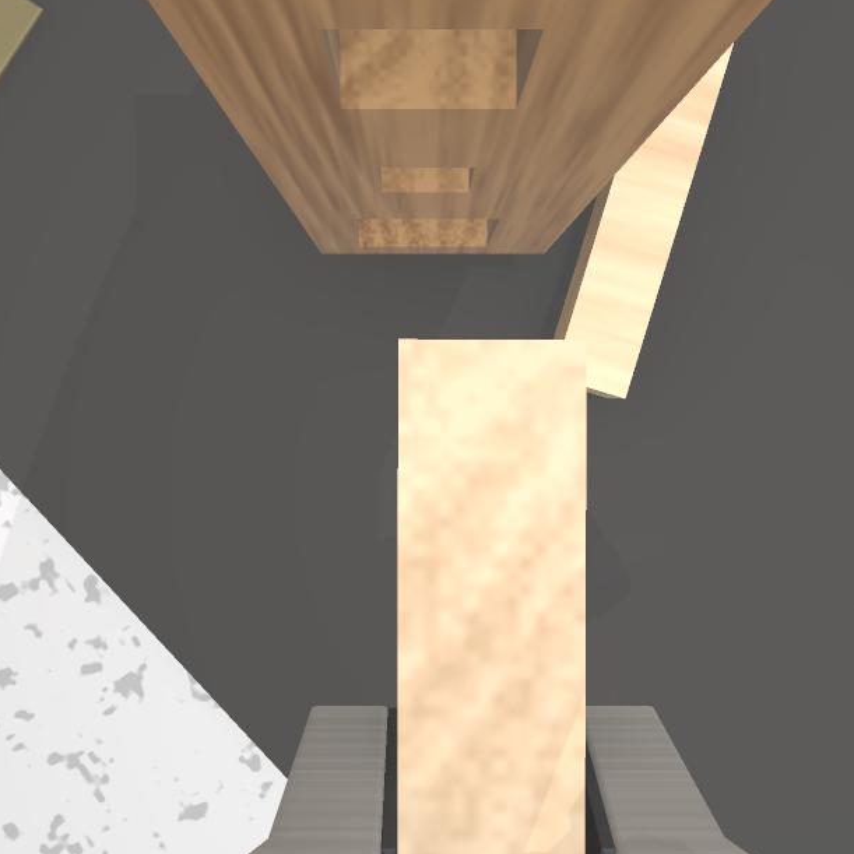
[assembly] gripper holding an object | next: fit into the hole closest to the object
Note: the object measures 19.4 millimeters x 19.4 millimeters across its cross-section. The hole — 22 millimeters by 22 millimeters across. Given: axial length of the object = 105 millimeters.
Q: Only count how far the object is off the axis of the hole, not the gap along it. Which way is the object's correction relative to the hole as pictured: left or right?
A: Left
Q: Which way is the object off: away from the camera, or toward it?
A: away
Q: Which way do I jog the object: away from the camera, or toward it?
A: toward
